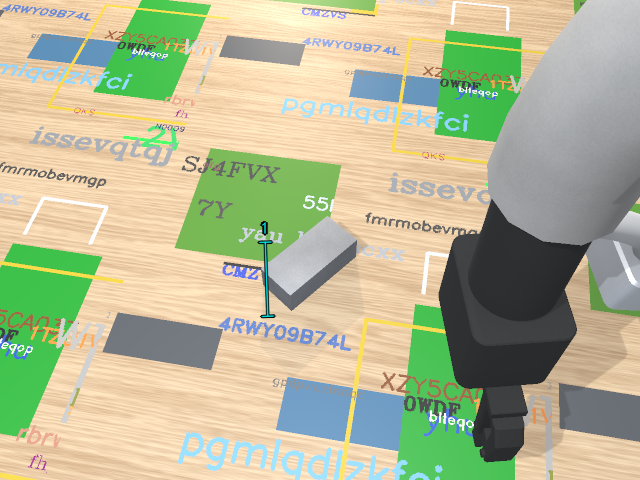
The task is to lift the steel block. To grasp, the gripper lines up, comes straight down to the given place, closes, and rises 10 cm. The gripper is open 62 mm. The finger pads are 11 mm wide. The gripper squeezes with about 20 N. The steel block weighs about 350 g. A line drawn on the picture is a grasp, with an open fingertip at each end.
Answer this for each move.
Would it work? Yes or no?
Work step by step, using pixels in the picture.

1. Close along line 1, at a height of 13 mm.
Open fingertips: (265, 242) and (267, 316)
Way in: clear.
The fingers overlap it by 9 mm from their tips.
They only catch its edge, so the first finger pushes it aside.
Answer: No
